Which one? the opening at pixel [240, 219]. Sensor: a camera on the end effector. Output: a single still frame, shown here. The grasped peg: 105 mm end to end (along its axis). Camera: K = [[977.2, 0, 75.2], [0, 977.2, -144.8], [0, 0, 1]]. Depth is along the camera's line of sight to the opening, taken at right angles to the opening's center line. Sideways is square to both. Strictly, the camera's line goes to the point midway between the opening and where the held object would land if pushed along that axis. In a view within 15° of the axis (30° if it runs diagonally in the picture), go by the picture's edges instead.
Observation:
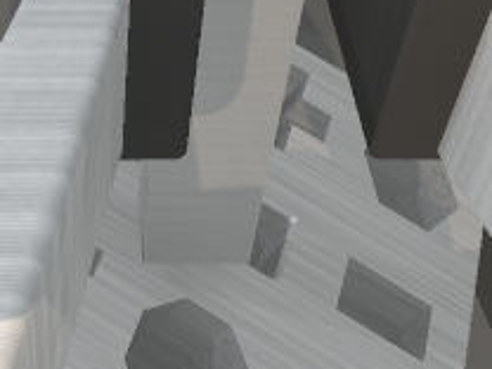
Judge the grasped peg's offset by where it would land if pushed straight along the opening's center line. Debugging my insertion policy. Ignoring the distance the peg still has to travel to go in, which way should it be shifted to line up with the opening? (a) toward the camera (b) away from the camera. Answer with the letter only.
b

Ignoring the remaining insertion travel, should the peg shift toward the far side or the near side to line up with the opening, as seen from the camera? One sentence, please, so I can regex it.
It should shift toward the far side.

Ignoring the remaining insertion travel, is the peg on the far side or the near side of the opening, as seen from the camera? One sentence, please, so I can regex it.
It is on the near side.

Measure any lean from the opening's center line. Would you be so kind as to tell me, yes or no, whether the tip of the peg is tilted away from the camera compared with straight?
Yes

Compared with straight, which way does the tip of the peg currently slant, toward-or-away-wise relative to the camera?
Away from the camera

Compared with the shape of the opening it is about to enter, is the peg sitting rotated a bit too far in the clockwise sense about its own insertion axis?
No

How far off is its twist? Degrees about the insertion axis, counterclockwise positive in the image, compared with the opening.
+24

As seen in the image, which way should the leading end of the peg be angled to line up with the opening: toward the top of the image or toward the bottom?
top
